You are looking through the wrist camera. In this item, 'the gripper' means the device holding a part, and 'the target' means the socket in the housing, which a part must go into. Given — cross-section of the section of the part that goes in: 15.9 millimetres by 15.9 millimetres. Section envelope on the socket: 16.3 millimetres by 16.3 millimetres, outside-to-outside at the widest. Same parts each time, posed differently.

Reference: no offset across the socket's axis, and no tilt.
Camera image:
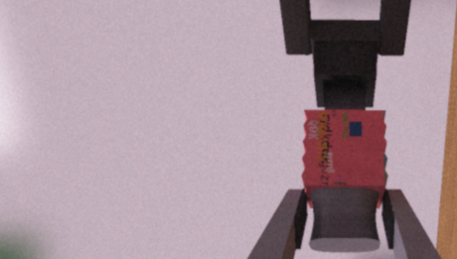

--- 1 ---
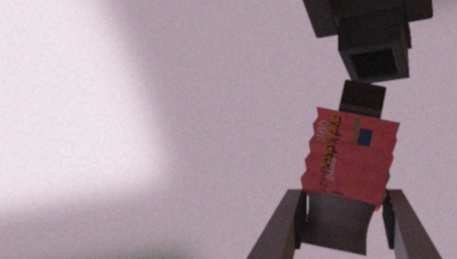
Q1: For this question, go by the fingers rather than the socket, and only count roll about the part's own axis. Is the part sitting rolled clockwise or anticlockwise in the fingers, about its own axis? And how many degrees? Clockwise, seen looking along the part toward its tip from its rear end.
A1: 1° anticlockwise
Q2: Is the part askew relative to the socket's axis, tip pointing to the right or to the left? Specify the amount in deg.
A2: 12° right
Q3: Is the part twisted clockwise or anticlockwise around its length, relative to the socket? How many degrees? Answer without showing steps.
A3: 15° clockwise
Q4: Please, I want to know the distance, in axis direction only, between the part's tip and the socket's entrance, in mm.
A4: 13.4

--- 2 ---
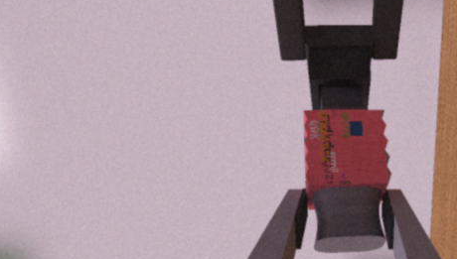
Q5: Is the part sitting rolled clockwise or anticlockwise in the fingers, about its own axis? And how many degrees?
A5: 4° clockwise
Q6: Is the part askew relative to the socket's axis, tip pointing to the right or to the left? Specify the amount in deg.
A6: 2° left
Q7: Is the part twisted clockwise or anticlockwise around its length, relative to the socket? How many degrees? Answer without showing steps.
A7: 4° clockwise
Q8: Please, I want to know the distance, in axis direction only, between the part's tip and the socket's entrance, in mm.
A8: 2.0

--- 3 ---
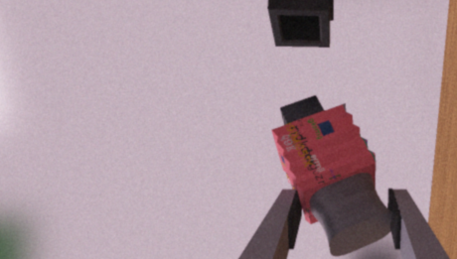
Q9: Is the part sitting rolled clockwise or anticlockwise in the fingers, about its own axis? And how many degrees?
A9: 3° anticlockwise
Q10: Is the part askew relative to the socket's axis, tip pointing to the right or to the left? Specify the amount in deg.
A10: 22° left
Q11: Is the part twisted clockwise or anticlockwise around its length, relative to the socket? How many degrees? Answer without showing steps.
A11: 1° anticlockwise
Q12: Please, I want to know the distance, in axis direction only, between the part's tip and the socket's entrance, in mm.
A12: 34.2

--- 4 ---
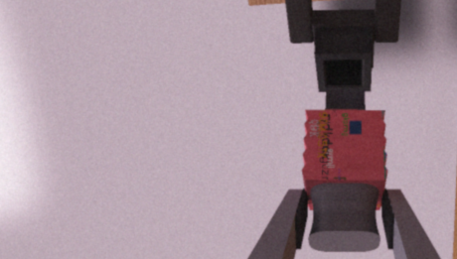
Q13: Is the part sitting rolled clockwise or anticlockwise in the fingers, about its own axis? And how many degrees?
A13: 0°
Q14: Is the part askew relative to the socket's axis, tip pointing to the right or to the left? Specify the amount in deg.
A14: 0°
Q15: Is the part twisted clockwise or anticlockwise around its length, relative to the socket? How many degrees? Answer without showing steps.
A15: 2° clockwise
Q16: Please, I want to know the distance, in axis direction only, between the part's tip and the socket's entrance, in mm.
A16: 17.8

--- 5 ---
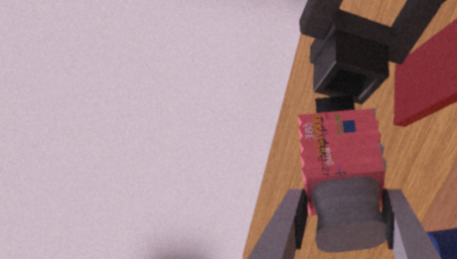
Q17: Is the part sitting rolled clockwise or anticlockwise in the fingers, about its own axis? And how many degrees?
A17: 1° anticlockwise
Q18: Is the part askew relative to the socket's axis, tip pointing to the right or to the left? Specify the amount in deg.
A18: 6° left
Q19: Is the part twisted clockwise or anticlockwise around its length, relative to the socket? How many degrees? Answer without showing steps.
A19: 25° anticlockwise
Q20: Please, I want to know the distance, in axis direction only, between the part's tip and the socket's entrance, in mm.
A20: 9.0

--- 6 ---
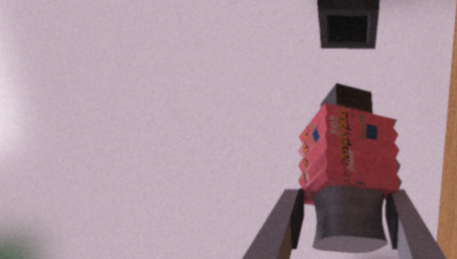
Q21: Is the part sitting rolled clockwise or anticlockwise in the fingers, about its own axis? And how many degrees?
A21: 25° clockwise
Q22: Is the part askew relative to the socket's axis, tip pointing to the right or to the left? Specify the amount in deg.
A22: 2° left
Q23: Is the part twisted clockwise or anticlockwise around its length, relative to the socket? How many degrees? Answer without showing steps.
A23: 25° clockwise
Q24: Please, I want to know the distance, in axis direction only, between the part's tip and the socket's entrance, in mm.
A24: 29.4

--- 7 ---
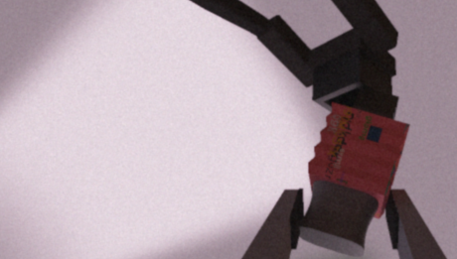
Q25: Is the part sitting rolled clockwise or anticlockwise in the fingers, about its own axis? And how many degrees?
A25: 0°
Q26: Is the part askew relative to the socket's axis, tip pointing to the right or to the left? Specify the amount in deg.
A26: 18° right
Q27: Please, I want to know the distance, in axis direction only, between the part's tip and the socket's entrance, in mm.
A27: 2.6
